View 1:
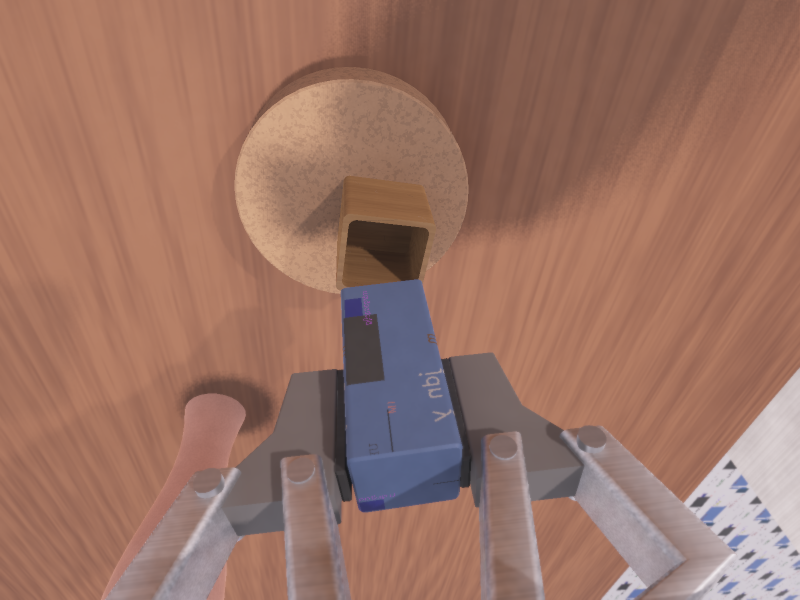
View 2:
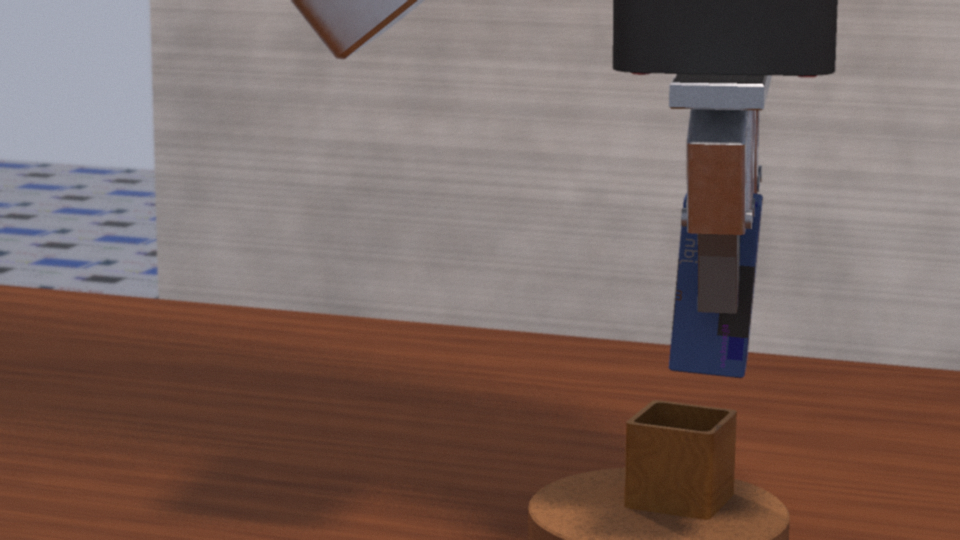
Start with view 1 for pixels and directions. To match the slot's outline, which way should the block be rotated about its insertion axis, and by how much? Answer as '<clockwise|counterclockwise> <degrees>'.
clockwise 13
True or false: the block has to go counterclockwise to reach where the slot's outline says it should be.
False.
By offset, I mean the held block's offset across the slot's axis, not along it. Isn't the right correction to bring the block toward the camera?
Yes
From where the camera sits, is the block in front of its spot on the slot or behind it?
behind
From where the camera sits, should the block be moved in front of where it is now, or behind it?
in front
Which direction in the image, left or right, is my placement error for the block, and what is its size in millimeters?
Left, 1.5 mm
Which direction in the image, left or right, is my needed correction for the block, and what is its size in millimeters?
Right, 1.5 mm
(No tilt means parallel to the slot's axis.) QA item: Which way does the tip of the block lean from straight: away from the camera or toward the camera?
The tip leans 3° toward the camera.
